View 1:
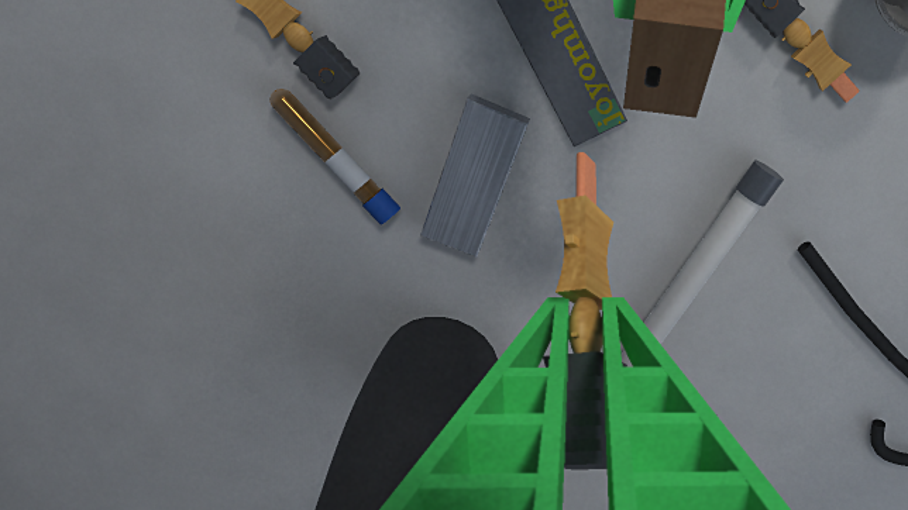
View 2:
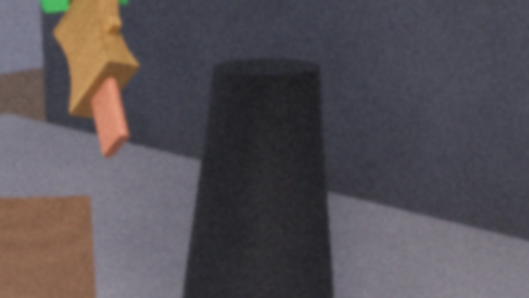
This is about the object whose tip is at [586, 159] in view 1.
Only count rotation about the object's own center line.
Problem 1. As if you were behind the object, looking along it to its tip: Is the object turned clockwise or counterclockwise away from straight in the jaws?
Counterclockwise
